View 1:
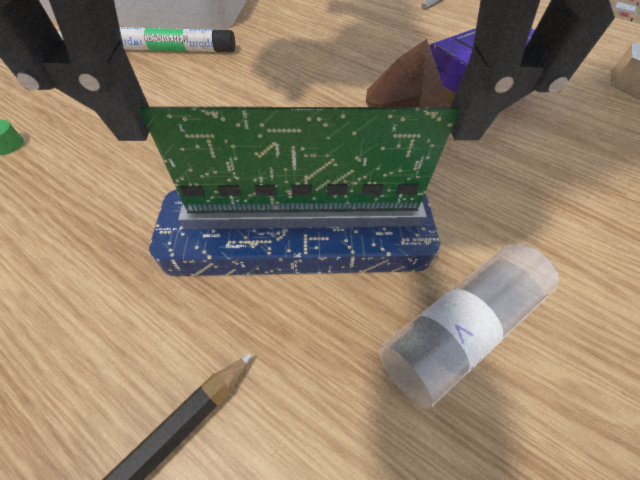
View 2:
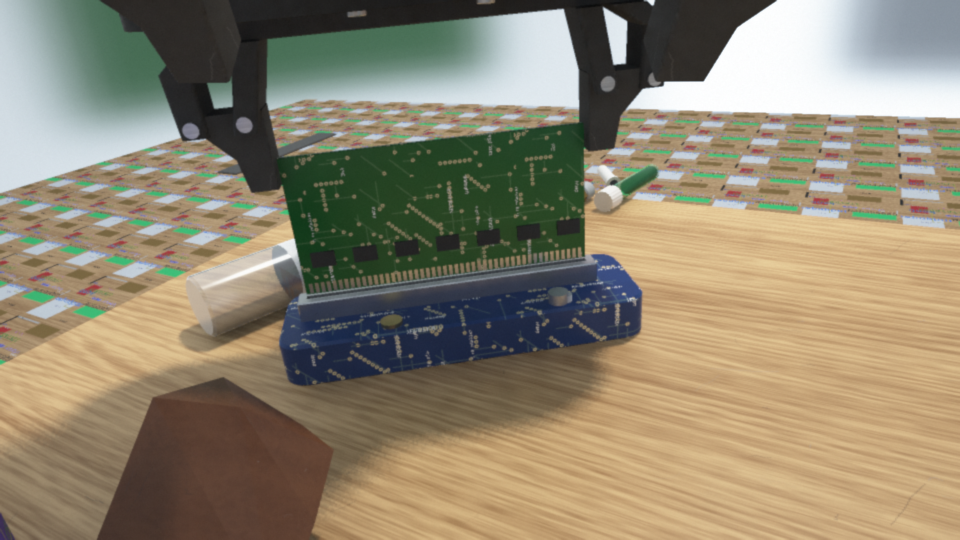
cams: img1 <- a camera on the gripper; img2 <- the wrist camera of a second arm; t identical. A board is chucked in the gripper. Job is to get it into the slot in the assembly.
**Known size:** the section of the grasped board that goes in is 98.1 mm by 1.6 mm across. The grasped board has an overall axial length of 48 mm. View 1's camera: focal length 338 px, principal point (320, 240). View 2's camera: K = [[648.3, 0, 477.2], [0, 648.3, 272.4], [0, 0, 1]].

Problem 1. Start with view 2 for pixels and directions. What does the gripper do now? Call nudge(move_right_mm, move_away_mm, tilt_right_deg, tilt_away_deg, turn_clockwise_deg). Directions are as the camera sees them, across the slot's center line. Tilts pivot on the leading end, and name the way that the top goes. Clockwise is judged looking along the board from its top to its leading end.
nudge(0.0, 0.0, 0, 0, 0)
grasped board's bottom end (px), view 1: (304, 208)
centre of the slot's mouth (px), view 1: (304, 210)
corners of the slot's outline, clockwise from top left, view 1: (192, 209), (413, 206), (414, 210), (191, 213)
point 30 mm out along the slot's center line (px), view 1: (303, 156)
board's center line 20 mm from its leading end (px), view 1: (303, 173)
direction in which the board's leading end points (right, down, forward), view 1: [-0.03, 0.57, 0.82]
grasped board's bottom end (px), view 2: (448, 274)
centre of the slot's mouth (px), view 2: (448, 278)
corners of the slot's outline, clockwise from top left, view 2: (312, 295), (579, 258), (581, 261), (312, 298)
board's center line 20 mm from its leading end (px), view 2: (442, 221)
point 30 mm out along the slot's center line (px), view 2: (439, 197)
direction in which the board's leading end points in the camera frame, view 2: [0.08, 0.90, 0.43]
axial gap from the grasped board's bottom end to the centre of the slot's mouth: 1.3 mm
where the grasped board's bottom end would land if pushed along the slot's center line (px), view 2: (448, 278)
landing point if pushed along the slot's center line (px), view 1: (304, 210)
